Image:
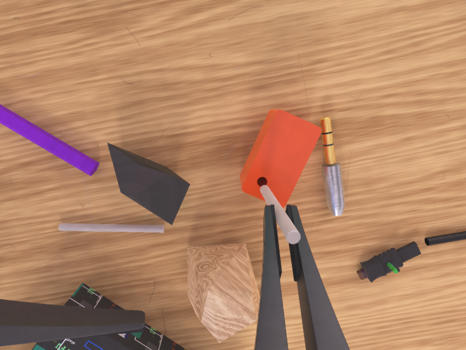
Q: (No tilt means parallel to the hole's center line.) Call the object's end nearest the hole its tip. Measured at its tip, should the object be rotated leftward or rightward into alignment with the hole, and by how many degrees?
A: Rightward, 2°
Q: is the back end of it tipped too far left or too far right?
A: right
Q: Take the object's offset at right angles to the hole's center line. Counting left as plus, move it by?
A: 1.0 mm
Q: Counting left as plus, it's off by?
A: -1.0 mm
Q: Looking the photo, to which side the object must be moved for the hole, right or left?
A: Left
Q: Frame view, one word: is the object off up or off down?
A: down
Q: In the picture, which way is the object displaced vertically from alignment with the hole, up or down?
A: Down
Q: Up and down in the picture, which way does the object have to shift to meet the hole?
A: Up
